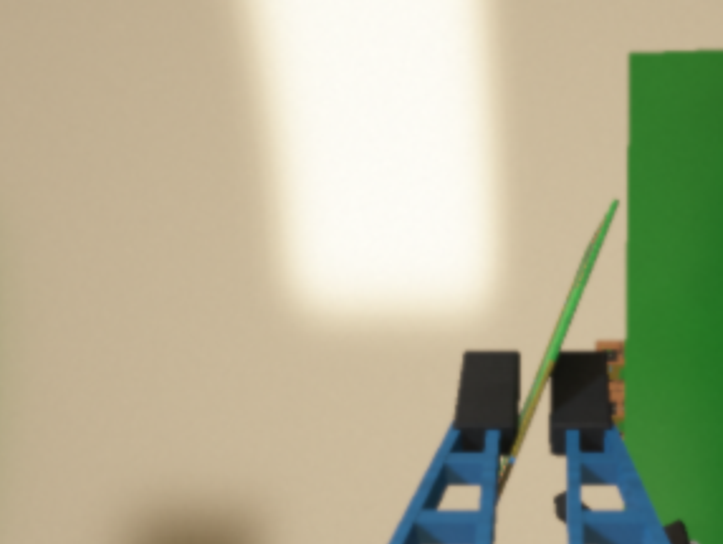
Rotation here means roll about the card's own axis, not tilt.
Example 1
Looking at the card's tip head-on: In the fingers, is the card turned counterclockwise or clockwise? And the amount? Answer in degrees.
21.9 deg counterclockwise
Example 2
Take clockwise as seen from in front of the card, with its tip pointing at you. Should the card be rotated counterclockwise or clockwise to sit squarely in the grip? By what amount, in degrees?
21.9 deg clockwise
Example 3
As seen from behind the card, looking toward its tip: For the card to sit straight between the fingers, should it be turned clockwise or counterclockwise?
Counterclockwise
